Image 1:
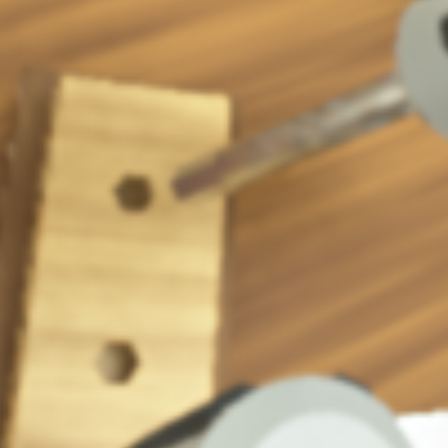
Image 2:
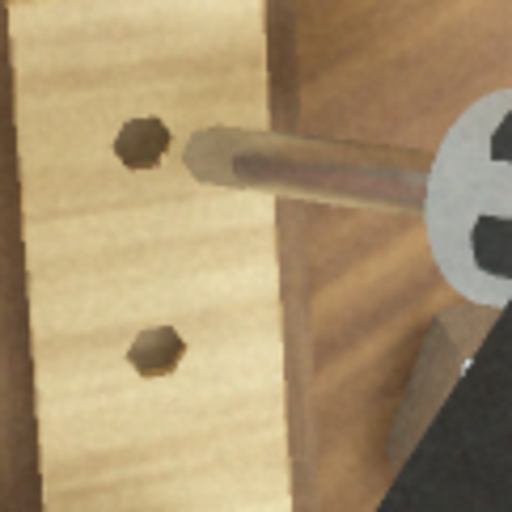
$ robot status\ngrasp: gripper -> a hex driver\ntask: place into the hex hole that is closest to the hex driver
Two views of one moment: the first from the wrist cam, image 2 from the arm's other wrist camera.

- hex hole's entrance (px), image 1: [134, 193]
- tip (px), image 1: [184, 187]
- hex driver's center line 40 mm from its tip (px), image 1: [393, 96]
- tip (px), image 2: [205, 153]
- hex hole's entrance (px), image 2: [143, 143]
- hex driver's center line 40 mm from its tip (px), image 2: [445, 186]
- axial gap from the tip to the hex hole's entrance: 6.0 mm
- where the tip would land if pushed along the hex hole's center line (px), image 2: [200, 138]
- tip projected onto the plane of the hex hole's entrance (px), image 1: [174, 199]
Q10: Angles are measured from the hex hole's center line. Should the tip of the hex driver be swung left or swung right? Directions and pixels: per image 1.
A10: It should be swung right.
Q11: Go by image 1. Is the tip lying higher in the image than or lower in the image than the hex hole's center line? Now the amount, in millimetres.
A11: lower, 0.2 mm
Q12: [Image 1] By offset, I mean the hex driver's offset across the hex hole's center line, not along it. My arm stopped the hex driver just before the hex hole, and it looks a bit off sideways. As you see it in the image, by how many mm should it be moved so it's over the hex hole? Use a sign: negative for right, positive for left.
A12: +6.0 mm
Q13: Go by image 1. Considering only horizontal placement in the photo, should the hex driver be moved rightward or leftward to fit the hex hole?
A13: It should be moved leftward.
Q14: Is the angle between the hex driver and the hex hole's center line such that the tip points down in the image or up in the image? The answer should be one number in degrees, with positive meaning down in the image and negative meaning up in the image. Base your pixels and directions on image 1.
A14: 6
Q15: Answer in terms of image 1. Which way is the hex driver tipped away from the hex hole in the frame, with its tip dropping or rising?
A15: dropping
